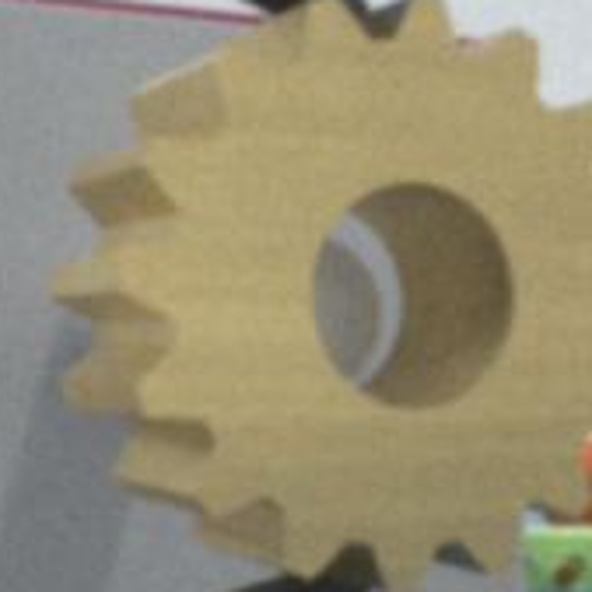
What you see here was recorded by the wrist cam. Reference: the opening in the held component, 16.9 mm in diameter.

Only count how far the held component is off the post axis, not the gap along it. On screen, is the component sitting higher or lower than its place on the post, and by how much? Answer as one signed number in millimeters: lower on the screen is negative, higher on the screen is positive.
+1.0 mm
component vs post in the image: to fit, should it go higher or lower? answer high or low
low
